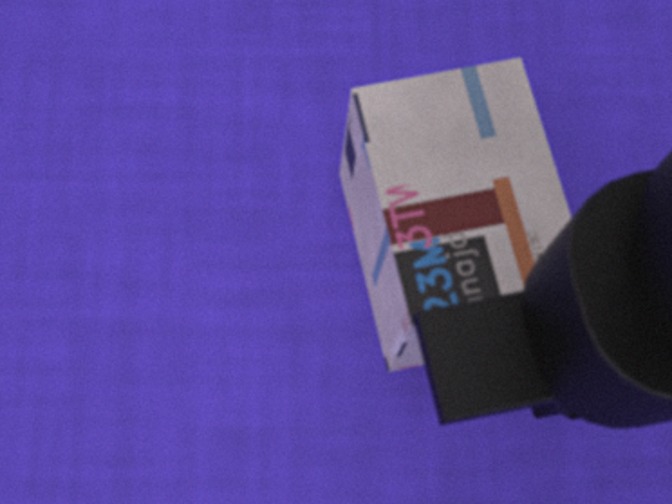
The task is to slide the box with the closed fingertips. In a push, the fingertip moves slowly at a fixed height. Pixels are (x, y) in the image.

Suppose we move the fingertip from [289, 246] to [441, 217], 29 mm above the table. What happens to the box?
It slides along with almost no turn.

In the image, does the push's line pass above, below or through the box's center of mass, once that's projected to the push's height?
Through it

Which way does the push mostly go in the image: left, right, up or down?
right
